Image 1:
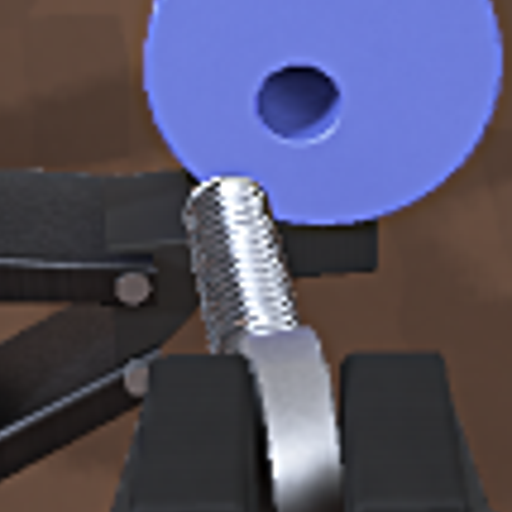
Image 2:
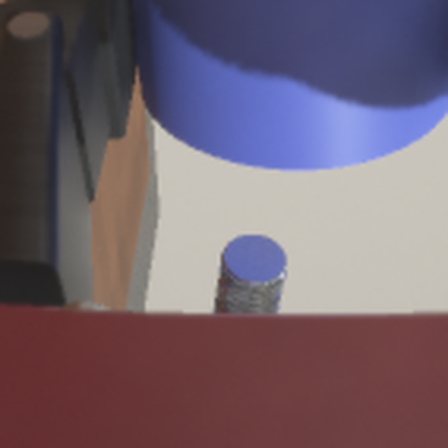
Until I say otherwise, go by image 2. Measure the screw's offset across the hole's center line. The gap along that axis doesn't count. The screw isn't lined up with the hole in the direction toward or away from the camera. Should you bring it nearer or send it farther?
Farther

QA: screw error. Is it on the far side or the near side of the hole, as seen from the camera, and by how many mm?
Near side, 8 mm

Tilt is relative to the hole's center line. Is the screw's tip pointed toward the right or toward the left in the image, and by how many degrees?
Toward the right, 8°

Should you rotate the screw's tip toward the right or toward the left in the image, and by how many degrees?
Toward the left, 8°

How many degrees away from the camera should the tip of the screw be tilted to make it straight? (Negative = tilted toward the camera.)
9°

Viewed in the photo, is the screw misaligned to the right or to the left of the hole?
Left
